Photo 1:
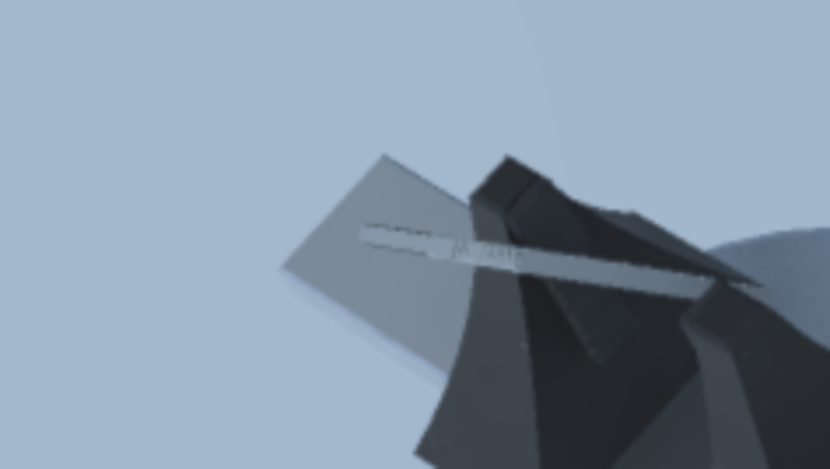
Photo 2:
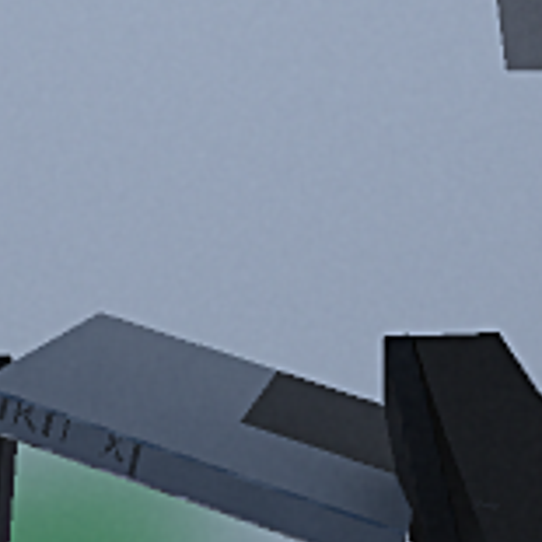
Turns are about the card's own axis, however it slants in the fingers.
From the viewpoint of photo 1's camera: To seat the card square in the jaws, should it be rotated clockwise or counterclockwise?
Clockwise
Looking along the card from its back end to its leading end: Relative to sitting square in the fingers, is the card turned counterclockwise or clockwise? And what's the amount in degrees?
Clockwise, 18 deg
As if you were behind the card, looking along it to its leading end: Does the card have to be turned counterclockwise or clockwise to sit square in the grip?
Counterclockwise
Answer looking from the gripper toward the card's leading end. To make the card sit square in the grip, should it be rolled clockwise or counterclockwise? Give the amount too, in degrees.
Counterclockwise, 18 deg
